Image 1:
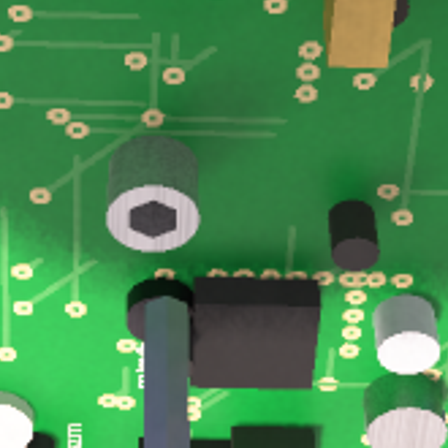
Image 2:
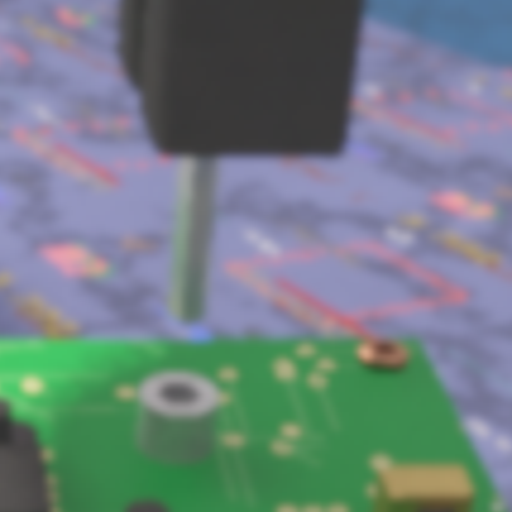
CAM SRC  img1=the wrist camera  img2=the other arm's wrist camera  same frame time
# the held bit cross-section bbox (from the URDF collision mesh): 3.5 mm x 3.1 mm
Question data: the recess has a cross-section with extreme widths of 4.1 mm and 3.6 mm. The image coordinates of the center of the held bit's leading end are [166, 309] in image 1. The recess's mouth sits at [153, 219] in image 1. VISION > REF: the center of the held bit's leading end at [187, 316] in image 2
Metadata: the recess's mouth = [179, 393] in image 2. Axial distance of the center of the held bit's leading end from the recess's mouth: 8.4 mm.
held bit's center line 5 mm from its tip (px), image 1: [166, 368]
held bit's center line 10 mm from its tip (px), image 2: [195, 212]
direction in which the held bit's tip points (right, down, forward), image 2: [-0.12, 0.87, 0.48]
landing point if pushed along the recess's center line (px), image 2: [180, 399]
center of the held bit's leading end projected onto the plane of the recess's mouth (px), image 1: [166, 220]
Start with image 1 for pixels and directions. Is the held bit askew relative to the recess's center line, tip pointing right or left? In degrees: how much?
0.0°
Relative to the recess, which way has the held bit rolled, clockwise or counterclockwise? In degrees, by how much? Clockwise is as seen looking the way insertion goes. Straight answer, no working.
1.9° counterclockwise
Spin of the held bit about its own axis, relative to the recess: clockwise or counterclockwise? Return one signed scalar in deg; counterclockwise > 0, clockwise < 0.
+1.9
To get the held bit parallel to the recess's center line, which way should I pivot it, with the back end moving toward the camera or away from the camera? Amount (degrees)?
0.0°
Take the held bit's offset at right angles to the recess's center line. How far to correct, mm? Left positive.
1 mm
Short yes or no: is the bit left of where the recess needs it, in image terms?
No
